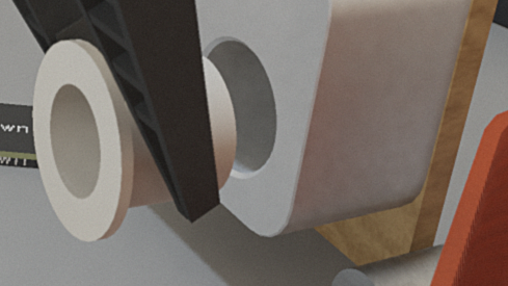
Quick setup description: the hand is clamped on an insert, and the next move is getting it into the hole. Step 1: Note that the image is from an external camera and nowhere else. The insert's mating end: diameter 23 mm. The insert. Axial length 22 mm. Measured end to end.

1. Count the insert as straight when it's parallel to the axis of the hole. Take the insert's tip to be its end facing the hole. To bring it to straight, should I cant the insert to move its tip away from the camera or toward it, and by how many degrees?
Tip away from the camera, 3°
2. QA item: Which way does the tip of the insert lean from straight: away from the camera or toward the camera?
The tip leans 3° toward the camera.
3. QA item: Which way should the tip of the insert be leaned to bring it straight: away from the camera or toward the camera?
The tip should be leaned 3° away from the camera.
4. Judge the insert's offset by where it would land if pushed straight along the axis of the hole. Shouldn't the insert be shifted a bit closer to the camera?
No
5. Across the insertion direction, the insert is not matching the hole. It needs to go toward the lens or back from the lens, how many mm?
Back from the lens, 17.1 mm.
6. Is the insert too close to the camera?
Yes.
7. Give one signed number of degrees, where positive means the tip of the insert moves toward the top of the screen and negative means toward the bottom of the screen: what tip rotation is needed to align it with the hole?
2
